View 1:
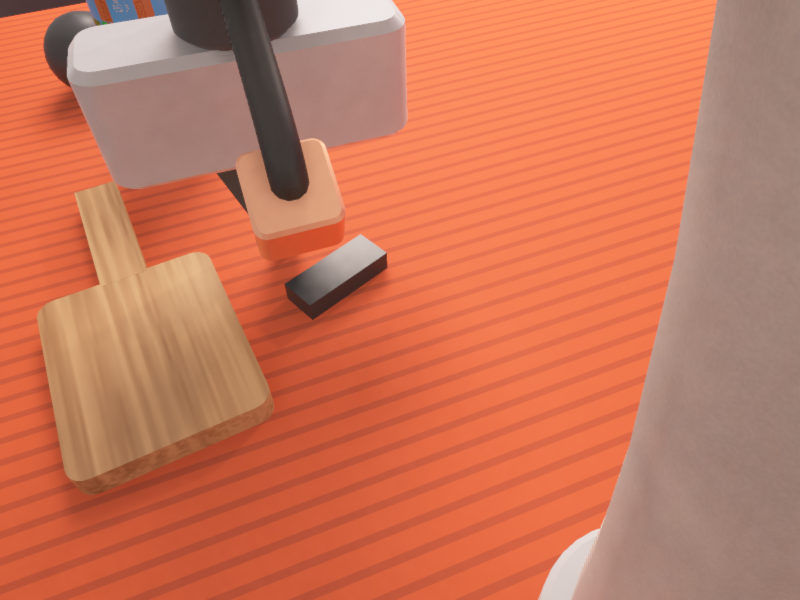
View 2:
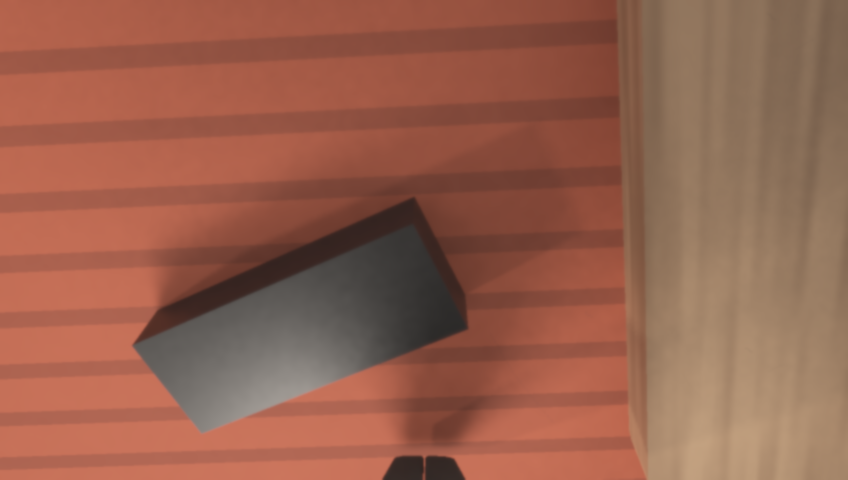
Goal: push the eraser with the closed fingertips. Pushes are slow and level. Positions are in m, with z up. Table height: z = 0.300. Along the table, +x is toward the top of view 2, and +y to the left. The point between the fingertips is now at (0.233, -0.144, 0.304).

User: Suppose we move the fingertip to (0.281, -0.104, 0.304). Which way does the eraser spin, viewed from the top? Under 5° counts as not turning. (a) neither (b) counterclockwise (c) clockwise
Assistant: c
